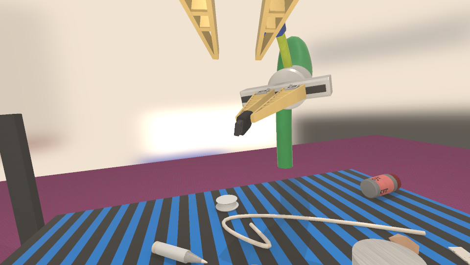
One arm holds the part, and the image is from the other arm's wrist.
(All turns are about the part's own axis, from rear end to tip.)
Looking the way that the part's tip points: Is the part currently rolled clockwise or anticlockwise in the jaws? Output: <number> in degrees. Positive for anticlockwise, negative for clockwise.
18.0
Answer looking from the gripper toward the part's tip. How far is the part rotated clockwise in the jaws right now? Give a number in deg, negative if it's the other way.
-18.0
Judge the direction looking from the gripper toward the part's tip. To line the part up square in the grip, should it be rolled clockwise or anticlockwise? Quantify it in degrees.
clockwise, 18.0°
